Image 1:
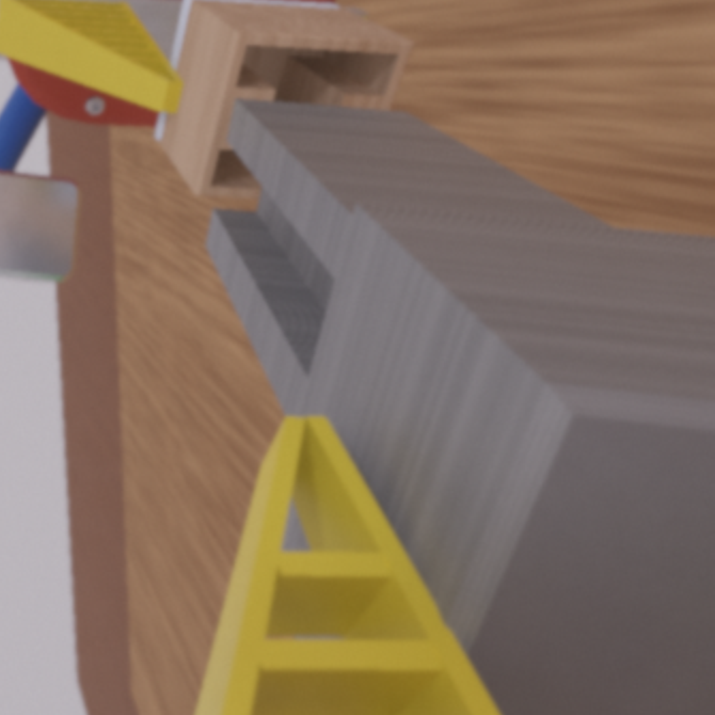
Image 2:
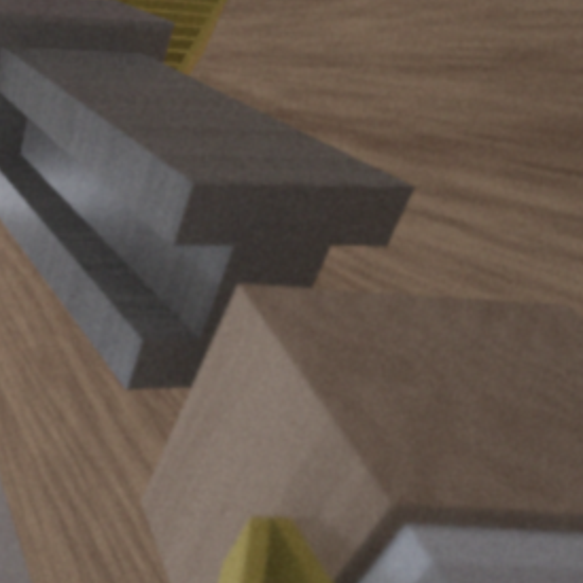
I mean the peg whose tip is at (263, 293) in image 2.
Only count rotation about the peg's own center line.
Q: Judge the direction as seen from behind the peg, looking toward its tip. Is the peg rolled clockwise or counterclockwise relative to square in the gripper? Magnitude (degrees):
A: 0°
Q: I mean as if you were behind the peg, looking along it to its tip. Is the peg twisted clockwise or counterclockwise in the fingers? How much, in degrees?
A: 0°
